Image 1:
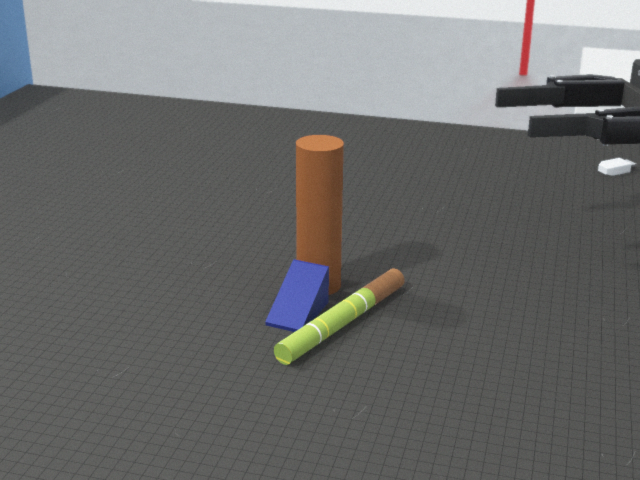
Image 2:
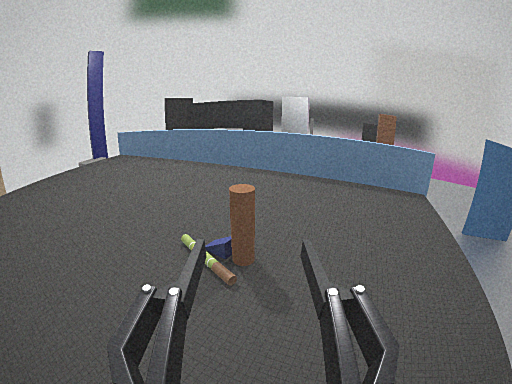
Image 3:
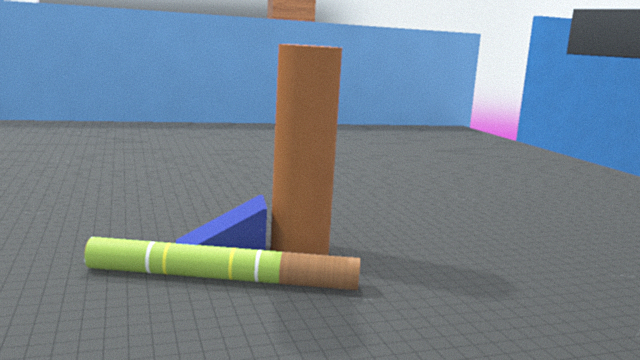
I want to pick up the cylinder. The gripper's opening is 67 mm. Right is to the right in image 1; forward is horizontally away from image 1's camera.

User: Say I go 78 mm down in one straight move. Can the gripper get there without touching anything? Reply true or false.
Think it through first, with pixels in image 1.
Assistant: Path of the gripper's tip: (512, 111) to (503, 204)
Height above the table: 131 mm to 52 mm
Nothing is in the way.
Answer: true
